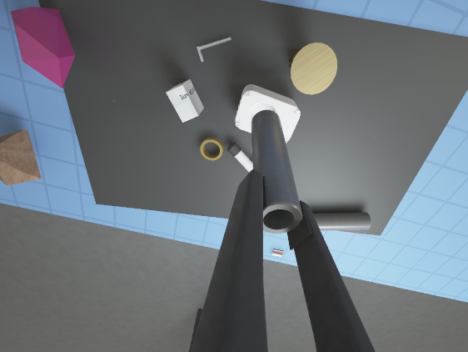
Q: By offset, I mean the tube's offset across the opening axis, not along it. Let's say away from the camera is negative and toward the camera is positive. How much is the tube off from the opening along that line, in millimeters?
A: +6.8 mm
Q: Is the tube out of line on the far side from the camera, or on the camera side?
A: On the camera side, 6.8 mm.
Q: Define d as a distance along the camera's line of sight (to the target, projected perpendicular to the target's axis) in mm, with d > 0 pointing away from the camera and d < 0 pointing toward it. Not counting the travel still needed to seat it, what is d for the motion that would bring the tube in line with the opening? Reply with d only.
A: 6.8
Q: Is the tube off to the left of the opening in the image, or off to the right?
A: It's off to the right.
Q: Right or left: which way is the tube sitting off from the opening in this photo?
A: right
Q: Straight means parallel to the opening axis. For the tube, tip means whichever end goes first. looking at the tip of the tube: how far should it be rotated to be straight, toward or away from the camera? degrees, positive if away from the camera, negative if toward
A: +10°
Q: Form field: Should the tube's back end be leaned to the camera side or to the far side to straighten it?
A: The back end should be leaned 10° to the camera side.
